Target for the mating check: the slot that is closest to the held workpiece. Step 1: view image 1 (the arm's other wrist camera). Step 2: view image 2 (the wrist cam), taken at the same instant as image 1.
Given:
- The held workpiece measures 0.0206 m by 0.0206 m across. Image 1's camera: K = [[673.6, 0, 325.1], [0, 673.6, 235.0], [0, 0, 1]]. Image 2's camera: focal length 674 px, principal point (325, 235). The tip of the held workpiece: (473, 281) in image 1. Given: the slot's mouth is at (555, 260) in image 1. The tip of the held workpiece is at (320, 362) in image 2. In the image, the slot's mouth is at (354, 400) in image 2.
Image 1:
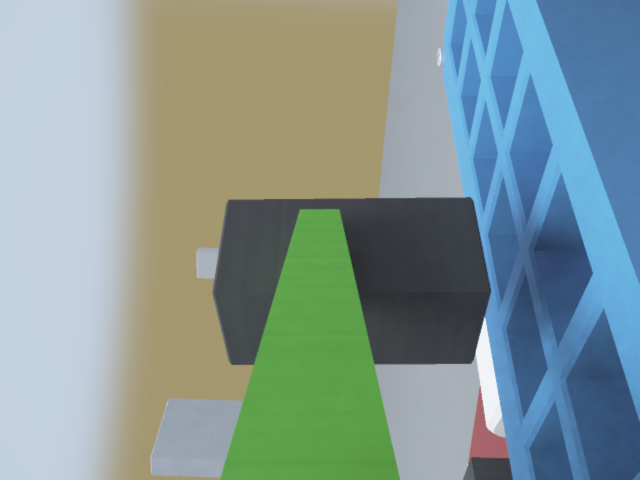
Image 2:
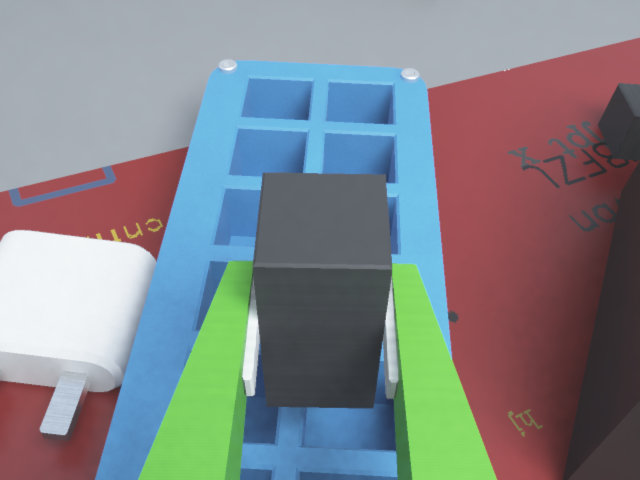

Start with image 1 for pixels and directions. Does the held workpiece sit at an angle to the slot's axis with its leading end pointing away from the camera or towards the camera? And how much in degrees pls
1 degree towards
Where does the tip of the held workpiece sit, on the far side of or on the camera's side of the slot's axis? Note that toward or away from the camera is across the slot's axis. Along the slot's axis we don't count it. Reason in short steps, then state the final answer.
Image 1: leading end at (473, 281), slot at (555, 260)
Image 2: leading end at (320, 362), slot at (354, 400)
Let g be the gap along the axis, d the offset away from image 1's camera, and s the offset downward in image 1
s ≈ 3.5 mm
In image 1 it looks 13.6 mm out along the axis: 0.95 g + 0.31 d = 13.6
In image 2 it looks -7.6 mm across the axis (right is positive): -0.84 d - 0.54 s = -7.6
Solving: g = 12.1 mm, d = 6.8 mm
So: Far side
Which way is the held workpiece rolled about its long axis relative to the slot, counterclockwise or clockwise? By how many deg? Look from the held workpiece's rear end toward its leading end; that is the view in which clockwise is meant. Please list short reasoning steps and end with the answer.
Across its leading end, its midline runs from (466, 239) to (481, 328)
Matched to the slot, that would run from (466, 237) to (481, 329)
So it's rolled about 2° counterclockwise
So: 2 degrees counterclockwise
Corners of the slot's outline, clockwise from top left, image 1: (558, 168), (590, 272), (553, 350), (529, 250)
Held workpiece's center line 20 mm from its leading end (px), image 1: (358, 281)
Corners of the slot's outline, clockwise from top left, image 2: (308, 355), (402, 360), (405, 449), (301, 443)
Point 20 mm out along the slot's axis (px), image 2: (360, 349)
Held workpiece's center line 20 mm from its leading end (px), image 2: (321, 303)
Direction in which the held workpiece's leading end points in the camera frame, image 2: [-0.01, 0.68, 0.74]
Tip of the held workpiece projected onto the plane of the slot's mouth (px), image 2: (319, 392)
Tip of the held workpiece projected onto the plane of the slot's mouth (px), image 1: (543, 280)
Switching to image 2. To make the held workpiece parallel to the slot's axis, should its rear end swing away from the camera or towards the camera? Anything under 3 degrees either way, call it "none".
none
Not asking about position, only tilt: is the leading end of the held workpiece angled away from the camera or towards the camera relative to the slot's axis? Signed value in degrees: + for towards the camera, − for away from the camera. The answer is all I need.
0
